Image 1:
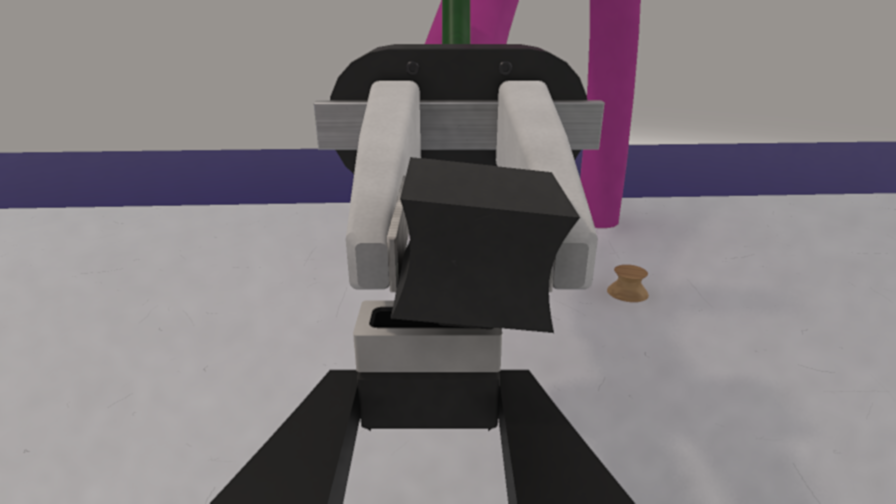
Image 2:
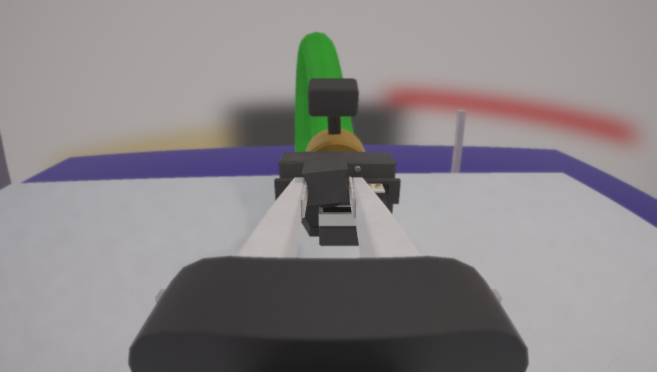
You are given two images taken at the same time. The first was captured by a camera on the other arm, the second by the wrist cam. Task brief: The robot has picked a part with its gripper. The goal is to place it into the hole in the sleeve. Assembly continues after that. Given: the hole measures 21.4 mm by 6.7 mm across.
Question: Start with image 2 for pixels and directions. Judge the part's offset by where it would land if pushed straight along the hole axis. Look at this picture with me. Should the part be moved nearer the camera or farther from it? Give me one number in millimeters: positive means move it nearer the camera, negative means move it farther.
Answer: +3.3 mm

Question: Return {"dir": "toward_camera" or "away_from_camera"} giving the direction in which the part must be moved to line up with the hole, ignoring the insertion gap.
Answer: {"dir": "toward_camera"}

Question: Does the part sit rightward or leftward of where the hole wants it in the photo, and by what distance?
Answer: Leftward, 7.2 mm

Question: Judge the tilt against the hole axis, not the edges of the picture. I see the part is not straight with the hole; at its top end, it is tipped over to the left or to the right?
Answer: It is tipped to the left.

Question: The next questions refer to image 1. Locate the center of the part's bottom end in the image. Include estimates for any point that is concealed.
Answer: (465, 323)

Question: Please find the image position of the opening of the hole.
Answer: (428, 317)

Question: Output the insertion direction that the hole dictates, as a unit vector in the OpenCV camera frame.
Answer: [0.00, 0.91, 0.42]

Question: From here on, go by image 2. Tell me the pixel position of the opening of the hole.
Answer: (340, 209)

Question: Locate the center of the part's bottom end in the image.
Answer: (329, 206)

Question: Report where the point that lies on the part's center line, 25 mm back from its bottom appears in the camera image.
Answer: (325, 169)

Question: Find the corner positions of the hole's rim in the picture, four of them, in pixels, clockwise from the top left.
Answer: (324, 207), (357, 207), (358, 211), (323, 211)

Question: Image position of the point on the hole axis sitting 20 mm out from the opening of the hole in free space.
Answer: (341, 179)

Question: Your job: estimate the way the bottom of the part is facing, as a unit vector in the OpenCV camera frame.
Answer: [0.11, 0.93, 0.35]

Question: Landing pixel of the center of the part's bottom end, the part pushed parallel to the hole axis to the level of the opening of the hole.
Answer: (329, 207)

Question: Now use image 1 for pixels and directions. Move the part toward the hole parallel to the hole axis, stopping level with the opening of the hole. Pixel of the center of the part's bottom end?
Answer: (465, 326)
